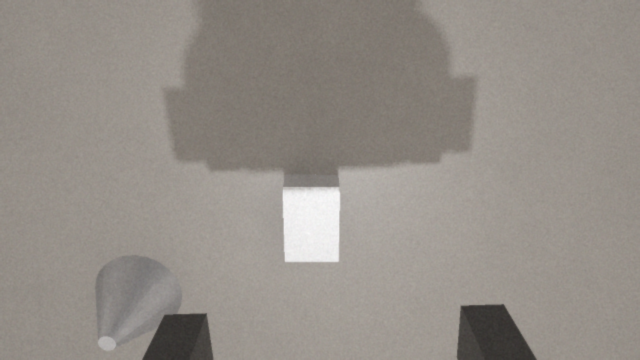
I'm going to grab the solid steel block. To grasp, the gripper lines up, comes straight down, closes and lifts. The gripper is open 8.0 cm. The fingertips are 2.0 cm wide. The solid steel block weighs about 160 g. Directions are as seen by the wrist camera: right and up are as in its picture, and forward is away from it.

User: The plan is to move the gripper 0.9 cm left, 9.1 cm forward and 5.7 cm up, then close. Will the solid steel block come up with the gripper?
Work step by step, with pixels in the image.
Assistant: Open fingertips: (234, 169) and (389, 163)
Their height above the table: 0.2 cm
Way in: clear.
The fingers overlap it by 1.5 cm from their tips.
Width at the pads: 2.7 cm
Once gripped, the pads press on it head-on.
Weight: about 160 g
Center of mass: (311, 218), 2.0 cm horizontally from the middle of where it's gripped
The pads can hold that.
Answer: Yes
